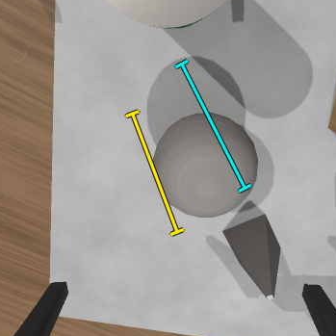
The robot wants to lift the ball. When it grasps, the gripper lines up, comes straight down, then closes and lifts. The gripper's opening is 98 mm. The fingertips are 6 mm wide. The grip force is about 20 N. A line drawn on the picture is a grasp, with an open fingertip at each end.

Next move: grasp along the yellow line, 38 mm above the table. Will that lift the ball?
No
